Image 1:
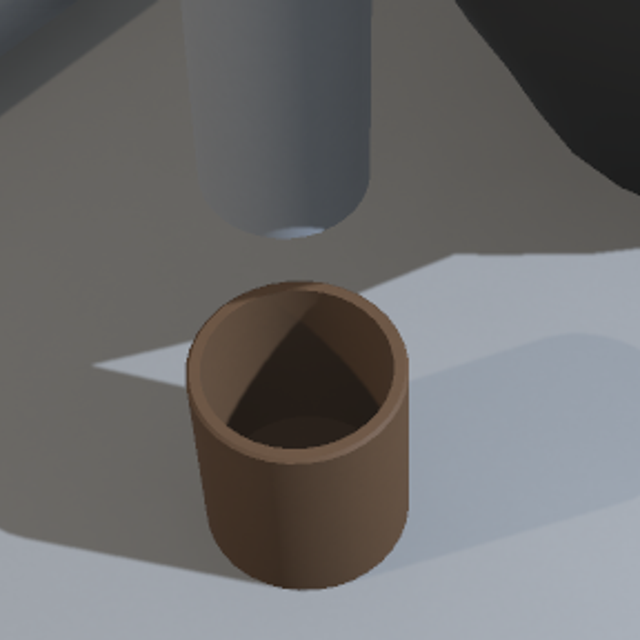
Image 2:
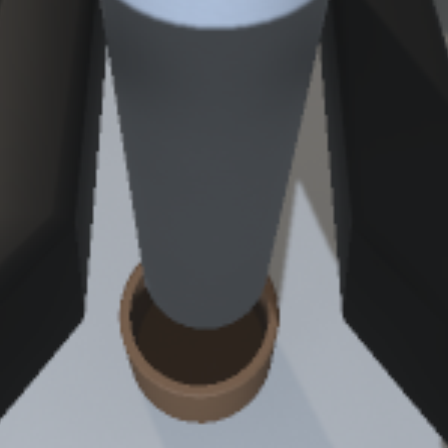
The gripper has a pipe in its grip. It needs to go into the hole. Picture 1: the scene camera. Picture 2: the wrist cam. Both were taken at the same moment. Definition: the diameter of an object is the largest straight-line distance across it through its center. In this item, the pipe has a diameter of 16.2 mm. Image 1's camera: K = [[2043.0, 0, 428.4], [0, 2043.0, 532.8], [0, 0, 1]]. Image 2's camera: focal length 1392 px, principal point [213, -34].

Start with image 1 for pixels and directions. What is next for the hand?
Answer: It's lined up and straight, so slide it straight in.
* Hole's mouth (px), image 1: [297, 367]
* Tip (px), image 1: [284, 171]
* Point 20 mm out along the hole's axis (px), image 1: [287, 249]
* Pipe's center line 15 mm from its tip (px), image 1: [279, 56]
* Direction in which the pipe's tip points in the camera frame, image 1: [-0.03, 0.52, 0.85]
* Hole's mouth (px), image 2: [199, 313]
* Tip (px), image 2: [205, 264]
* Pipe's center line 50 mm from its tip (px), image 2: [208, 150]
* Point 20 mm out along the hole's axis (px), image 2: [197, 282]
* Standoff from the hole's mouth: 30.2 mm
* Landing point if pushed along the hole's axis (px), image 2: [206, 313]
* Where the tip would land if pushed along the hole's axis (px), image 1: [298, 359]
